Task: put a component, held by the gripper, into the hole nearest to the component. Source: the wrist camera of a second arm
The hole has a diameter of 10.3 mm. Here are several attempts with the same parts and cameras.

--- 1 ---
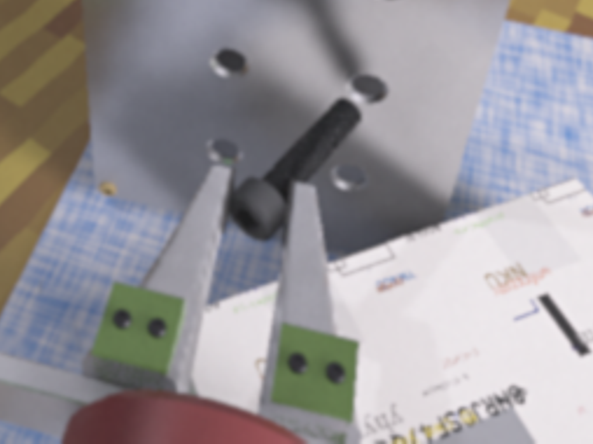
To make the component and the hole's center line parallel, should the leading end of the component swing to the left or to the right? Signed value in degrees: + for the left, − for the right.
28.0

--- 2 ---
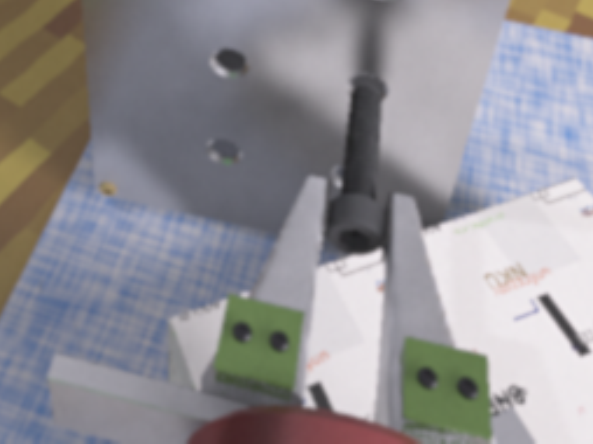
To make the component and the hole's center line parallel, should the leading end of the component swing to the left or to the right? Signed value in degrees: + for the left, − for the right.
0.0
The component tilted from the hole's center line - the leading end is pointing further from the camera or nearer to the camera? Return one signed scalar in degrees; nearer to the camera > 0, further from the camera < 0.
0.0
